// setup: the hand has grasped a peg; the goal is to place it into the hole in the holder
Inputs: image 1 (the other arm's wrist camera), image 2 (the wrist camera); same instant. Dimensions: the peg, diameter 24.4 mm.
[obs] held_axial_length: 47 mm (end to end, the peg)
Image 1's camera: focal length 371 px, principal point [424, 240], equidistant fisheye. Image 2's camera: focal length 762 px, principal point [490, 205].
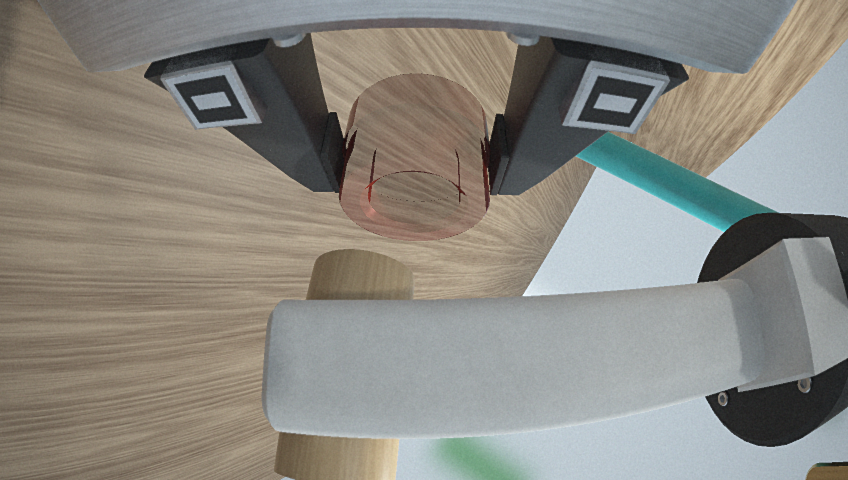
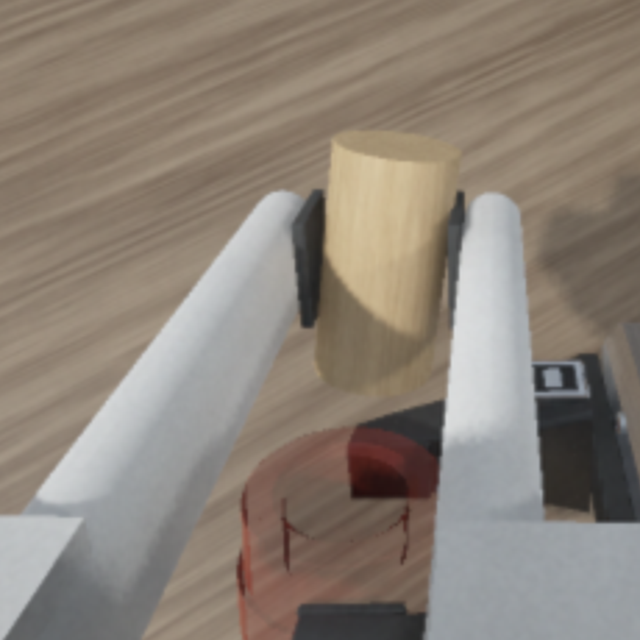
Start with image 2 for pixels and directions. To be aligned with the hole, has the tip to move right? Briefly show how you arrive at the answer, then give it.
Tip at [373, 365], hole at [346, 487]
Gap along the axis ≈ 22.4 mm
Pushed straight in, it lands at [372, 454]
Its miss has a component of 25.2 px right
Scale that way ≈ 4.8 px/mm
Offset = 25.2 / 4.8 = 5.2 mm
So: no
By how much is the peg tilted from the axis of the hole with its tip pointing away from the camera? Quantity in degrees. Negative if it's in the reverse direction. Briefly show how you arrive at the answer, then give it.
If it were straight, the peg would be seen about 58° from end-on
It's seen about 61° from end-on
Its tail end leans 61 - 58 = 3° away from the camera, so its tip points toward the camera
So: -3
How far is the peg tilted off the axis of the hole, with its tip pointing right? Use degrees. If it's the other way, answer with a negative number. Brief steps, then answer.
Tip at [373, 365]
30 mm back along its center line: [388, 229]
If it were straight, that would be at [375, 231]
The difference has a component of 13.3 px right
At about 5.15 px/mm, that's 13.3 / 5.15 = 2.6 mm
Its tail end leans asin(2.6 / 30) = 5° that way, so its tip points left
So: -5
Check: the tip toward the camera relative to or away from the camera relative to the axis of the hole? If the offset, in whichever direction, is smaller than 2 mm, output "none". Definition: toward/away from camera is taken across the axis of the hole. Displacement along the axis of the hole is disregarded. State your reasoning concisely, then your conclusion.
Image 2: tip at [373, 365], hole at [346, 487]
Image 1: tip at [364, 276], hole at [413, 206]
Let g be the gap along the axis, d the offset away from image 2's camera, and s the offset to the right in image 2
s ≈ 5.2 mm
In image 2 it looks 23.7 mm out along the axis: 0.76 g + 0.64 d - 0.01 s = 23.7
In image 1 it looks -11.2 mm across the axis (right is positive): -0.98 d - 0.21 s = -11.2
Solving: g = 22.6 mm, d = 10.3 mm
So: away
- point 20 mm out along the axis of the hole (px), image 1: [411, 273]
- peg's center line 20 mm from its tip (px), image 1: [350, 357]
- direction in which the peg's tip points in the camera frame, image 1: [0.08, -0.84, 0.54]
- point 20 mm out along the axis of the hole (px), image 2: [346, 404]
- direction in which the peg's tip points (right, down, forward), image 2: [-0.14, 0.95, 0.28]
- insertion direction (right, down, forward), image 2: [-0.06, 0.94, 0.34]
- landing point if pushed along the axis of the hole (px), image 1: [372, 198]
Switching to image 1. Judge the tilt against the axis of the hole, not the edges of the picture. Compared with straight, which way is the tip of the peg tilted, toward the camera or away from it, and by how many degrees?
Away from the camera, 4°
